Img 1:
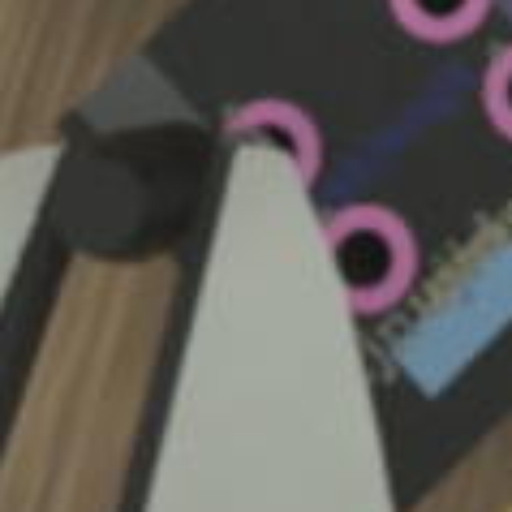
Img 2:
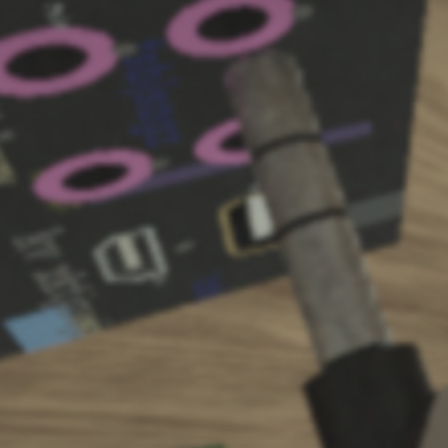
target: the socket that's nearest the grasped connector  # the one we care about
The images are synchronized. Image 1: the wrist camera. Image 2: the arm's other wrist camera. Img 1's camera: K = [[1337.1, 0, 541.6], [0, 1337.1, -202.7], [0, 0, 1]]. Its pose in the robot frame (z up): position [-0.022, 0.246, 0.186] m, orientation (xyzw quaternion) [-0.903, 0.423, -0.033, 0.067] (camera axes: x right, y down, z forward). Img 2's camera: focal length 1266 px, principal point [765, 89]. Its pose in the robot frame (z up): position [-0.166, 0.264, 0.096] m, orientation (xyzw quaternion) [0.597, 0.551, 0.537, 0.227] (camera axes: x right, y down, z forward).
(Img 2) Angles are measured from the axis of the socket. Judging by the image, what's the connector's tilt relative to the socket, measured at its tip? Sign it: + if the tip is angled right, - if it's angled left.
-2°
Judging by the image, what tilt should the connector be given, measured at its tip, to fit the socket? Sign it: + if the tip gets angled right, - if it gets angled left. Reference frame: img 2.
2°
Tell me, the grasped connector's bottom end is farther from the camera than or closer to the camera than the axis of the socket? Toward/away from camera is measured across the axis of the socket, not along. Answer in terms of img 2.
Closer
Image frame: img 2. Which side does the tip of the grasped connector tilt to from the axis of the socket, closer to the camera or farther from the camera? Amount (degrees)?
2 degrees closer
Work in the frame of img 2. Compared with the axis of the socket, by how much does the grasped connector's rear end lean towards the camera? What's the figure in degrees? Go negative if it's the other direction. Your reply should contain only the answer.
-2
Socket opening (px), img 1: [268, 153]
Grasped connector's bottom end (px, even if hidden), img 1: [247, 157]
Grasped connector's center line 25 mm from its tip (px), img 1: [189, 176]
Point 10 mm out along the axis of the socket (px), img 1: [249, 164]
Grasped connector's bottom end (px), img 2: [256, 61]
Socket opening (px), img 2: [233, 23]
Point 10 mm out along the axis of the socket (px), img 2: [261, 116]
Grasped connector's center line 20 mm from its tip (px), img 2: [324, 259]
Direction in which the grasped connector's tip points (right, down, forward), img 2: [-0.40, -0.87, 0.27]
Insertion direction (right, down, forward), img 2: [-0.39, -0.86, 0.32]
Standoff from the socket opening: 4.9 mm
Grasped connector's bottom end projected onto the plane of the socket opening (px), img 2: [243, 17]
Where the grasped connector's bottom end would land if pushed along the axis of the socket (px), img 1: [257, 152]
